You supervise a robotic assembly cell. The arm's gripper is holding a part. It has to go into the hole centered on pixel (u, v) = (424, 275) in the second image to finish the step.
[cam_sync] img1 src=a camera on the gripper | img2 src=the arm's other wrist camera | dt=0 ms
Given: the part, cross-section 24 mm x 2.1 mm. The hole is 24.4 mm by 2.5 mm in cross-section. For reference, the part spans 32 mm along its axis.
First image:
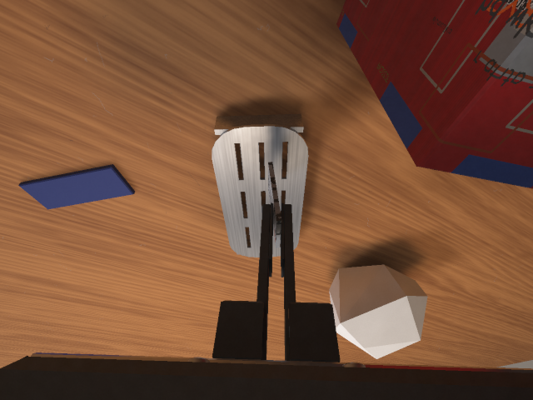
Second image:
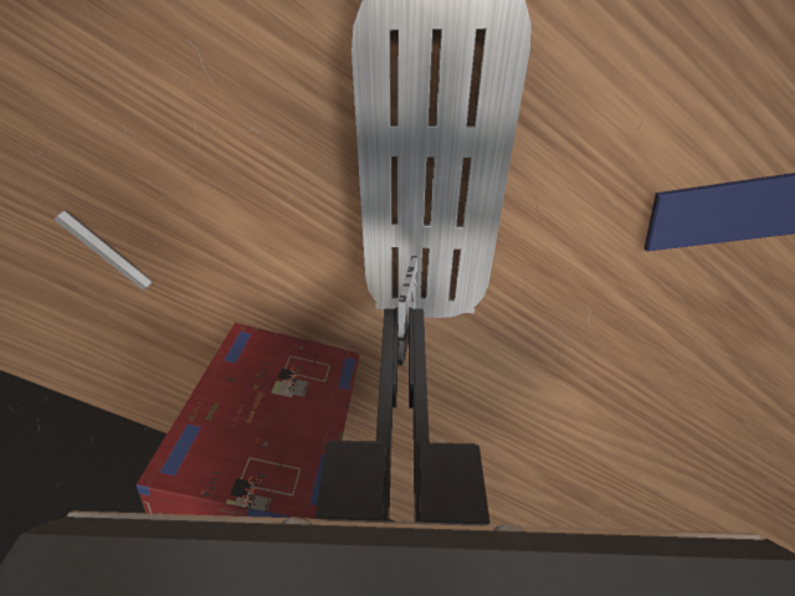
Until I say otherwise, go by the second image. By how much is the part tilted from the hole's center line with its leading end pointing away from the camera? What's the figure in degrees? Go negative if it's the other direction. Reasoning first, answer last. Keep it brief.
If it were straight, the part would be seen about 36° from end-on
It's seen about 30° from end-on
Its tail end leans 36 - 30 = 6° closer to the camera, so its leading end points farther from the camera
Answer: 6
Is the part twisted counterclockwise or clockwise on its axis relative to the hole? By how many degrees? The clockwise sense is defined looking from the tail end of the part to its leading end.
0°
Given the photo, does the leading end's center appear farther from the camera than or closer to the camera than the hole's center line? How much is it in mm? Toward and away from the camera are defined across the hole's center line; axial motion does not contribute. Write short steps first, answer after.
The second image: leading end at (413, 284), hole at (424, 275)
The first image: leading end at (270, 178), hole at (262, 162)
Let g be the gap along the axis, d the offset away from the second image's camera, and s the offset to the right in the second image
s ≈ -3.9 mm
In the second image it looks 3.5 mm out along the axis: 0.56 g + 0.83 d + 0.02 s = 3.5
In the first image it looks 7.8 mm out along the axis: 0.65 g - 0.76 d = 7.8
Solving: g = 9.5 mm, d = -2.1 mm
Answer: 2.1 mm closer
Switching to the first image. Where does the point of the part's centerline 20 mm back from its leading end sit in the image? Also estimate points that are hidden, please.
(275, 212)
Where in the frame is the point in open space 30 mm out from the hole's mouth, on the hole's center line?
(263, 207)
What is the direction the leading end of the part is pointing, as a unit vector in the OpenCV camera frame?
[-0.10, -0.81, 0.58]
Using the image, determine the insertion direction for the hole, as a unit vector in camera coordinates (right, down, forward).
[-0.02, -0.74, 0.67]
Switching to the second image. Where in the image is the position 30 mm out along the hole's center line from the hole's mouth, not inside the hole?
(422, 326)
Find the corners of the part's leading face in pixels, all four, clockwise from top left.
(411, 254), (417, 255), (415, 312), (409, 311)
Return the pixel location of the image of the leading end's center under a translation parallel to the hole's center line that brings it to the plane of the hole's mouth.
(414, 270)
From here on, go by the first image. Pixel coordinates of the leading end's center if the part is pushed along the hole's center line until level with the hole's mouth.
(269, 165)
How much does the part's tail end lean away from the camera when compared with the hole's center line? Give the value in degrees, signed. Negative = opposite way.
7
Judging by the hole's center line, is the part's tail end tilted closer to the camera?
No
